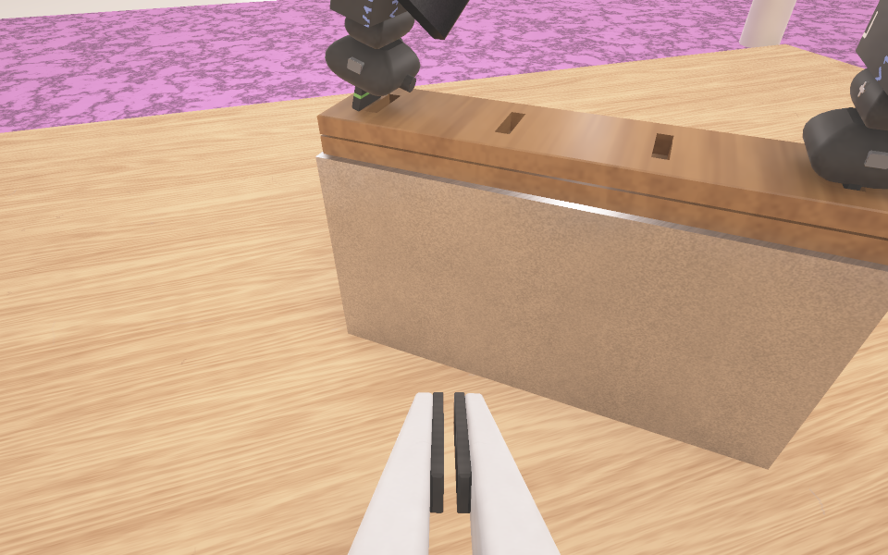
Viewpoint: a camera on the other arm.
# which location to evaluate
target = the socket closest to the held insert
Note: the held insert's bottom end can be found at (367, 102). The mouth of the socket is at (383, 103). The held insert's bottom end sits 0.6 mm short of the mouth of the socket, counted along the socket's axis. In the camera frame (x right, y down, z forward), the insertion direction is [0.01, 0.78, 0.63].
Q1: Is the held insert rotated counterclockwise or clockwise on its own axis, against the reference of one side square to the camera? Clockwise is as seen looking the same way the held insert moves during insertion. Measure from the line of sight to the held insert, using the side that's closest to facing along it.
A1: clockwise
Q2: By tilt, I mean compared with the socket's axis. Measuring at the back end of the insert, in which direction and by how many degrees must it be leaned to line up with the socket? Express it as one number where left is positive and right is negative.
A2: +14.8°
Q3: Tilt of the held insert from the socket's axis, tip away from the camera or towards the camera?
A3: away
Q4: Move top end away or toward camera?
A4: away
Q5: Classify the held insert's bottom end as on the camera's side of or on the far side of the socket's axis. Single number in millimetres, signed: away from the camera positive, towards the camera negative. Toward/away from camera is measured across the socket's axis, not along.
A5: -0.5
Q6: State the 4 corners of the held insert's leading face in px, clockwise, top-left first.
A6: (352, 108), (374, 94), (380, 97), (358, 111)
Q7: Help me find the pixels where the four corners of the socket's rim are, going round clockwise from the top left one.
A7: (364, 110), (389, 93), (401, 95), (376, 112)
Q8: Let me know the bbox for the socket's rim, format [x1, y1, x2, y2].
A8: [364, 93, 401, 112]
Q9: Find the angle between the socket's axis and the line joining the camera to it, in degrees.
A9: 70.3
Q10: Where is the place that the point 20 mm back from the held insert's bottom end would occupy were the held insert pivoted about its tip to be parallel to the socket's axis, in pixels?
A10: (360, 38)
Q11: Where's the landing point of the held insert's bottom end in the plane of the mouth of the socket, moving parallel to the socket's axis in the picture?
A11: (367, 104)
